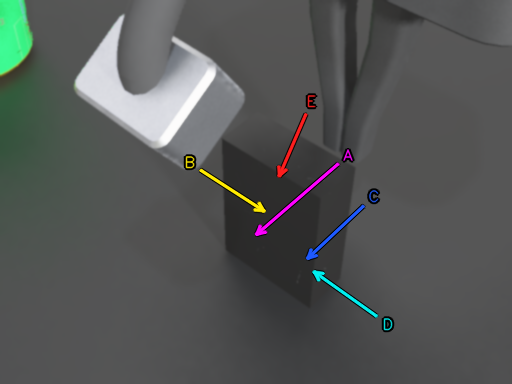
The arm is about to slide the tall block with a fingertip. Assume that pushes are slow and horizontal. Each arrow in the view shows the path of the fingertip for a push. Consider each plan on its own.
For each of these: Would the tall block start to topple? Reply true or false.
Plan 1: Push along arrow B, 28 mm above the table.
false
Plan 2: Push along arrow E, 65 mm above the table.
true
